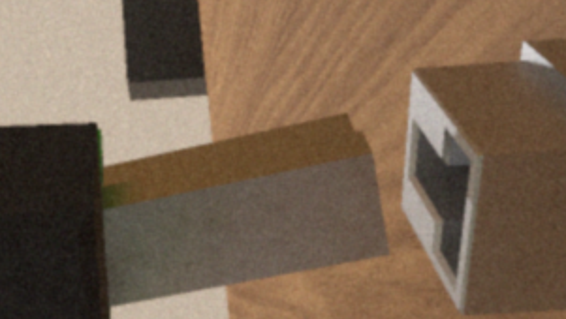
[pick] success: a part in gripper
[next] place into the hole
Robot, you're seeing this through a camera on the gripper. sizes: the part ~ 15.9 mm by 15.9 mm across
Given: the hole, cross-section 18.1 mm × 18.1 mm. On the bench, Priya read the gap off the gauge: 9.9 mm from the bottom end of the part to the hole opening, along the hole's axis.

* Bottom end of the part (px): (365, 166)
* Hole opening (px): (434, 185)
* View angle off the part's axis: 83.8°
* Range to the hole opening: 11.5 cm
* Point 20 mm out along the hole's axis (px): (282, 194)
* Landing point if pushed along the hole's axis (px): (444, 161)
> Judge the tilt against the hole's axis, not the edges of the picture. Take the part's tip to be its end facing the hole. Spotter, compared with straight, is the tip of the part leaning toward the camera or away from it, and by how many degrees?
Toward the camera, 8.1°
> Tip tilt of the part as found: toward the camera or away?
As found, the tip is tilted 8.1° toward the camera.
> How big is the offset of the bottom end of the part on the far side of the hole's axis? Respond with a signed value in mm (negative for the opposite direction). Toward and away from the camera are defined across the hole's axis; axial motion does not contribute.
-5
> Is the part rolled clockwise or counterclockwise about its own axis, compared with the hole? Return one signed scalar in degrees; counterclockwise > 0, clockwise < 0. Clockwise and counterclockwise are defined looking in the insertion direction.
-4.1
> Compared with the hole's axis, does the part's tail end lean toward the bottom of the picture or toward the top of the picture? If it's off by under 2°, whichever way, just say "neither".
Down
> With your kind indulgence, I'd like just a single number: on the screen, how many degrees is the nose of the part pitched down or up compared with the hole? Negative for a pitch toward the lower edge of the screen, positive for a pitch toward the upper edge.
+8.2°
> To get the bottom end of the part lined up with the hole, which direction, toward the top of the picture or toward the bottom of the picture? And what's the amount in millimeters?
Down, 3 mm
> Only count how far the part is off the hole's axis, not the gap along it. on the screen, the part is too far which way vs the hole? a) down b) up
b
